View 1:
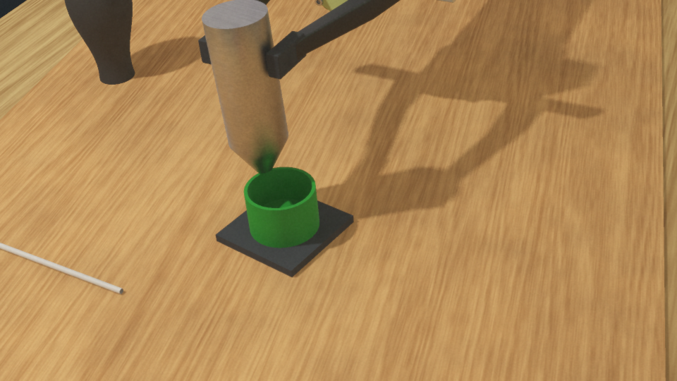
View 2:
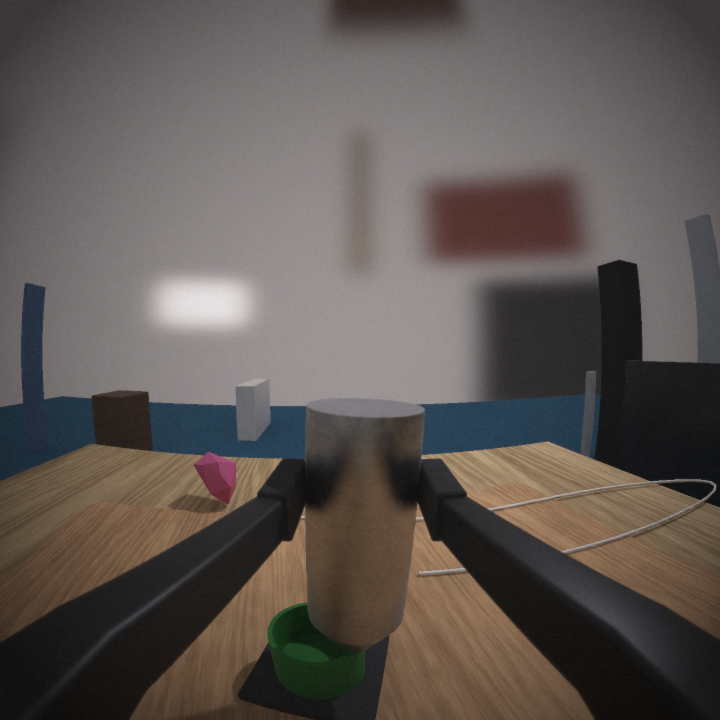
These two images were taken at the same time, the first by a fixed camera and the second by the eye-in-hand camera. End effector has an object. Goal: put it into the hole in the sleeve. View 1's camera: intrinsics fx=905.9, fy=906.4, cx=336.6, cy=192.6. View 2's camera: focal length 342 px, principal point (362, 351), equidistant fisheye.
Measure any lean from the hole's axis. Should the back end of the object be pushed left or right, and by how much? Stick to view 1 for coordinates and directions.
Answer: Right, 2°
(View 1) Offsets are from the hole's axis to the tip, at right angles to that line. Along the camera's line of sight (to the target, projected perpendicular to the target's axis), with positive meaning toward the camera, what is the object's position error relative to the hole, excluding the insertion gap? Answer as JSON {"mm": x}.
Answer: {"mm": -15}
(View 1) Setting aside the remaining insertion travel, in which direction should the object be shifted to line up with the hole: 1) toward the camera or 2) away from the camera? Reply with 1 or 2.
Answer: 1
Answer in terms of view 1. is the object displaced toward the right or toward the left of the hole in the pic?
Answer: toward the left
